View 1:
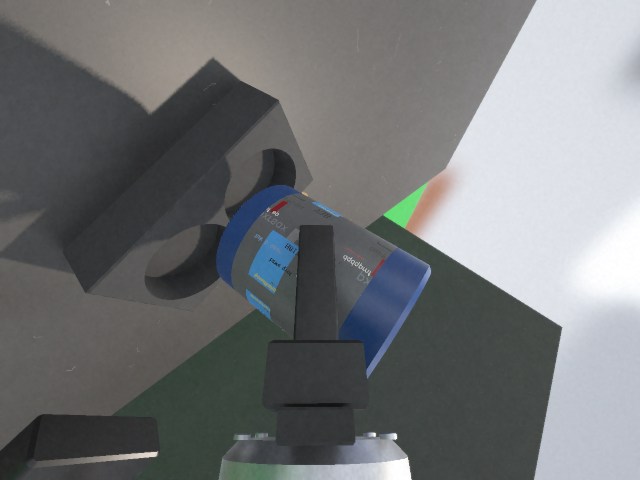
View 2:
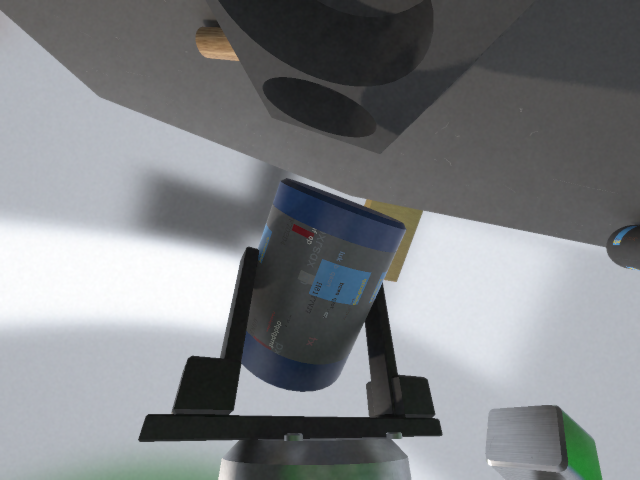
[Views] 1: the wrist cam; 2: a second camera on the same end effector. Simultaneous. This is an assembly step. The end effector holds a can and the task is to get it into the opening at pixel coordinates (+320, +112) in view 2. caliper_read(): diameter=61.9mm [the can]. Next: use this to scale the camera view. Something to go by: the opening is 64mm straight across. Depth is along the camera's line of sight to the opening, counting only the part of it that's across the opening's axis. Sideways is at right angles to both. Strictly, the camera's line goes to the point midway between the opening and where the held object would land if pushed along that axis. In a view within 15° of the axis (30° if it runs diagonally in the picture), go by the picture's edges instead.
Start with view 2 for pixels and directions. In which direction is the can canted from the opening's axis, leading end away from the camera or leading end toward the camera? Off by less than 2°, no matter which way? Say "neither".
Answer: Toward

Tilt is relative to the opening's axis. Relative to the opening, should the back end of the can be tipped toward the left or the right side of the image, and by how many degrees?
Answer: Toward the right side, 2 degrees

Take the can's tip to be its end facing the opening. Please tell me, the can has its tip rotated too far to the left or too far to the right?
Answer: Too far to the right.

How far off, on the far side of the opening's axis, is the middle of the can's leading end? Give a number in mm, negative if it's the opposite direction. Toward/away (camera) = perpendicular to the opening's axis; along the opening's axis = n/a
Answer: -26

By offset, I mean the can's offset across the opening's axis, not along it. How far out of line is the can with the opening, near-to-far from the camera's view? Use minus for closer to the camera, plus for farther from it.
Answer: -26 mm

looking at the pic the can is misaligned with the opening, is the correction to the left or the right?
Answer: to the left

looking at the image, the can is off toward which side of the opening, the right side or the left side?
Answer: the right side
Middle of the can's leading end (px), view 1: (261, 235)
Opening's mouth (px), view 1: (263, 191)
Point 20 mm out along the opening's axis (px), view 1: (282, 205)
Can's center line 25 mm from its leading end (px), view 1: (295, 258)
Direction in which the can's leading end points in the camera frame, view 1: [-0.79, -0.50, 0.35]
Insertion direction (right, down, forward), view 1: [-0.73, -0.55, 0.41]
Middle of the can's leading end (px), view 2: (344, 200)
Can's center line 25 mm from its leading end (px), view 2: (325, 248)
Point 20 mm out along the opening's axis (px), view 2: (308, 148)
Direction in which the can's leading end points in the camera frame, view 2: [0.35, -0.91, -0.21]
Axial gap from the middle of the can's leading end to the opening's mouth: 42 mm
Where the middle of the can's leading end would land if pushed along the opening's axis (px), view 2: (374, 110)
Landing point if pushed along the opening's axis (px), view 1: (218, 197)

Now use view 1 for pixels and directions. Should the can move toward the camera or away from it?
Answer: away
